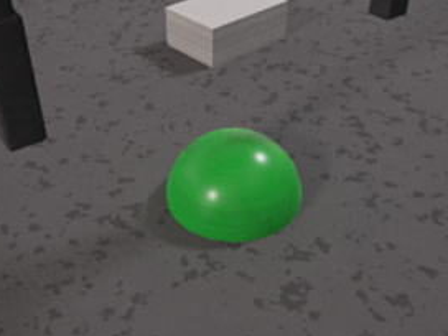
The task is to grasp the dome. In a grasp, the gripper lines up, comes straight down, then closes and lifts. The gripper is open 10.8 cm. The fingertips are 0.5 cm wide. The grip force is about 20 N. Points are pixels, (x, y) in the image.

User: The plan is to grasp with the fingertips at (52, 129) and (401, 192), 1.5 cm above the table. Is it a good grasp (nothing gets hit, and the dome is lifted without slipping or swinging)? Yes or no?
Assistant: No
